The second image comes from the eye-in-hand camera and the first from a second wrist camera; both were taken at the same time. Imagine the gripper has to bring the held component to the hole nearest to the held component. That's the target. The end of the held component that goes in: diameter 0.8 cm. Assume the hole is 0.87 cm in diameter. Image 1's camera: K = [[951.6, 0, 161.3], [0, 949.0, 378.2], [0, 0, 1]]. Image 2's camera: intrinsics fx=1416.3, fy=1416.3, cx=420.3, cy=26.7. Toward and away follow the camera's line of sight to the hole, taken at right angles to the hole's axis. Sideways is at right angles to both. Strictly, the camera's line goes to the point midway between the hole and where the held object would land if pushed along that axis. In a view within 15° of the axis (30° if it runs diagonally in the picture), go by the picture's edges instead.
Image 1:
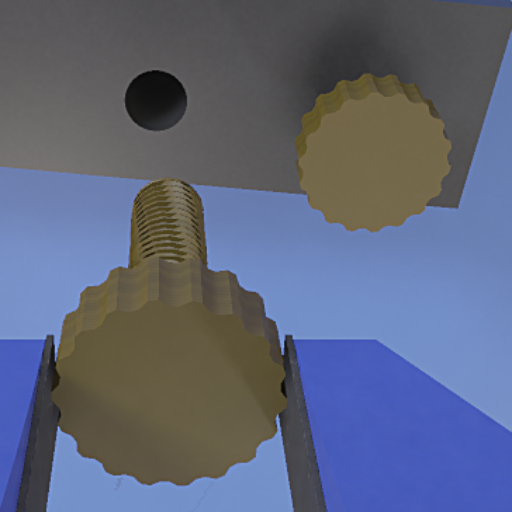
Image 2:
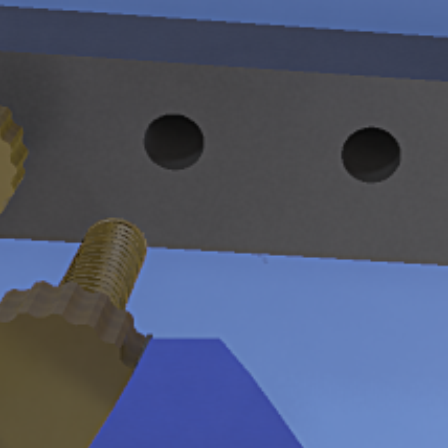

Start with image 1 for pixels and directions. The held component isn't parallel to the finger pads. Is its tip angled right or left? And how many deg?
0.0°

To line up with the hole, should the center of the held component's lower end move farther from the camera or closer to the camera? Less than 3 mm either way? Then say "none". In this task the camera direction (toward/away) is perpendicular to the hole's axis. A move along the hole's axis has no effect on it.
none

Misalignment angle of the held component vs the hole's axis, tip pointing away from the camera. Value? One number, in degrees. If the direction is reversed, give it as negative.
0.7

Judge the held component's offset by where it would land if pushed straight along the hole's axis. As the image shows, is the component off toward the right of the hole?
Yes

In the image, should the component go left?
Yes

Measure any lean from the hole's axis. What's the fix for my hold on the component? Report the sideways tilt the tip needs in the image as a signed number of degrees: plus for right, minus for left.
1.9°
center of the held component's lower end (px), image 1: x=167, y=208
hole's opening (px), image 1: x=155, y=101
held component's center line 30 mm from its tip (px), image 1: x=169, y=367
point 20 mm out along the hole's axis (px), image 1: x=149, y=161
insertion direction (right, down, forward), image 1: [0.03, -0.60, 0.80]
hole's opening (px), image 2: x=174, y=142
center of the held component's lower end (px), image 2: x=116, y=246
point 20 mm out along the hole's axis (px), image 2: x=153, y=197
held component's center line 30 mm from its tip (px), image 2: x=54, y=376
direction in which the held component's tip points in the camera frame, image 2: [0.00, -0.29, 0.96]
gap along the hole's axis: 33.6 mm
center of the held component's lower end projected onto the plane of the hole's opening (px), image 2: x=156, y=145
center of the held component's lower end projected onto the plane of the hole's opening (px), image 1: x=174, y=97

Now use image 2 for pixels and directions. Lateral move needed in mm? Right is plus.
2.1 mm

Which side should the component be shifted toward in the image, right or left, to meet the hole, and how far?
Right, 2.1 mm
